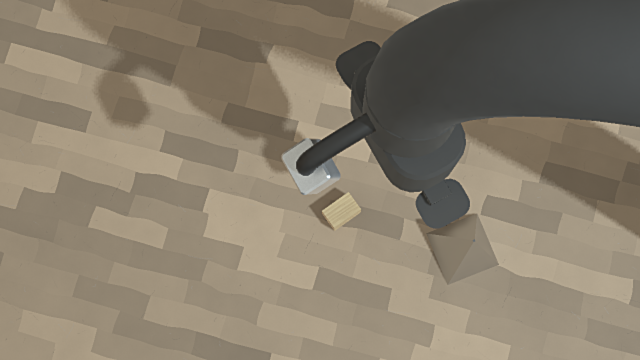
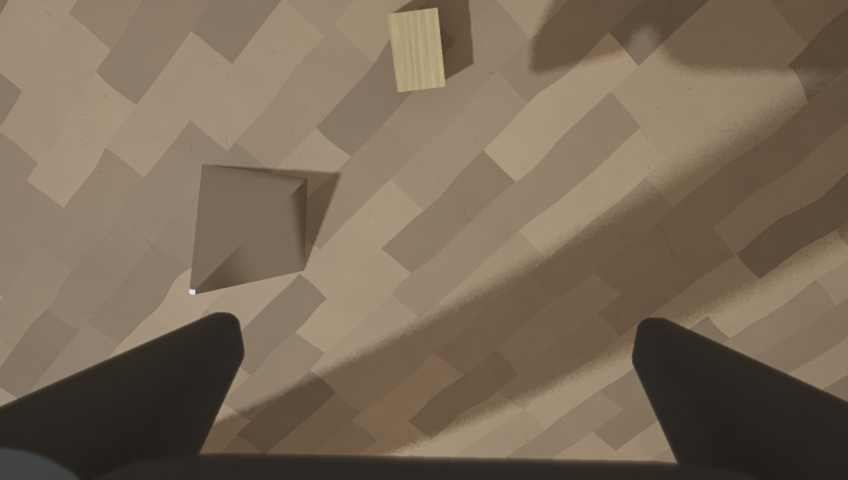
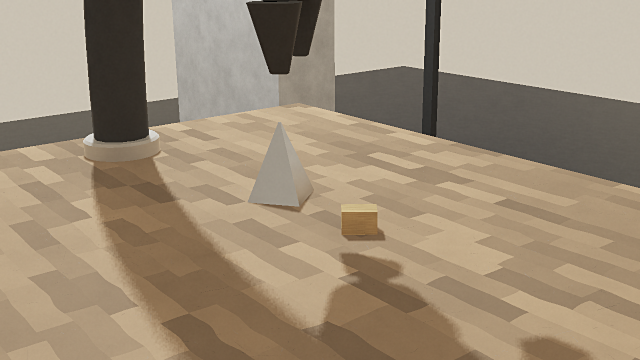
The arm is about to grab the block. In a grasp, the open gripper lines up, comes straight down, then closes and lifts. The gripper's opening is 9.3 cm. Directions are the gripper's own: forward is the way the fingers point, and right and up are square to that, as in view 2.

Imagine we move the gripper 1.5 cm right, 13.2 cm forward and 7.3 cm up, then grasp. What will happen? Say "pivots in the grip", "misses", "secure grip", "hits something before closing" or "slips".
slips

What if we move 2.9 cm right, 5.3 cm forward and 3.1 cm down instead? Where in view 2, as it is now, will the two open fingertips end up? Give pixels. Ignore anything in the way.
(386, 322) and (650, 325)

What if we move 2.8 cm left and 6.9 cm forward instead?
(231, 225) and (488, 227)

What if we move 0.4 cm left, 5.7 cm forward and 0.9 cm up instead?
(286, 213) and (566, 215)
